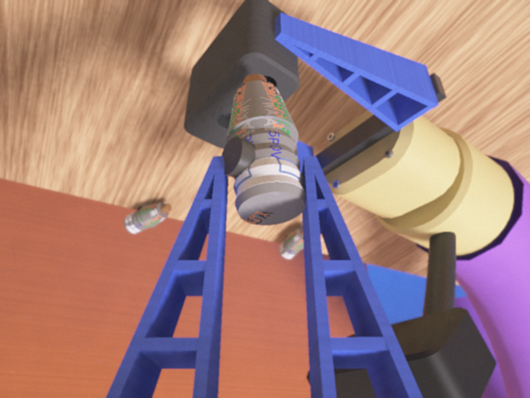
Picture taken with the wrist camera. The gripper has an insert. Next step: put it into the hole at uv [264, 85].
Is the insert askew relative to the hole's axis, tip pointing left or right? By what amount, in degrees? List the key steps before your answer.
Tip at (254, 82)
50 mm back along its center line: (271, 207)
If it were straight, that would be at (252, 207)
The difference has a component of 19.1 px right
At about 3.58 px/mm, that's 19.1 / 3.58 = 5.3 mm
Its rear end leans asin(5.3 / 50) = 6° that way, so its tip points left
Final answer: left, 6 deg
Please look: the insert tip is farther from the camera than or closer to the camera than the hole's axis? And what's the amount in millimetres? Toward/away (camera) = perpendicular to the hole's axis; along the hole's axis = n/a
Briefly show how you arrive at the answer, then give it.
Tip at (254, 82), hole at (264, 85)
Gap along the axis ≈ 9.9 mm
Pushed straight in, it lands at (255, 63)
Its miss has a component of 21.9 px closer to the camera
Scale that way ≈ 2.14 px/mm
Offset = 21.9 / 2.14 = 10.2 mm
Final answer: closer, 10.2 mm
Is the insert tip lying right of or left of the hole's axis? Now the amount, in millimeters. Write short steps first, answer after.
Tip at (254, 82), hole at (264, 85)
Gap along the axis ≈ 9.9 mm
Pushed straight in, it lands at (255, 63)
Its miss has a component of 9.7 px left
Scale that way ≈ 2.71 px/mm
Offset = 9.7 / 2.71 = 3.6 mm
Final answer: left, 3.6 mm
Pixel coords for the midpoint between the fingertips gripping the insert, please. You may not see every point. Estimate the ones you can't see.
(264, 168)
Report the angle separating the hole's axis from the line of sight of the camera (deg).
42 deg
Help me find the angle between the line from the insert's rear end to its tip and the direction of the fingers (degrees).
6 deg
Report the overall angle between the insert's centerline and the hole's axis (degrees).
6 deg
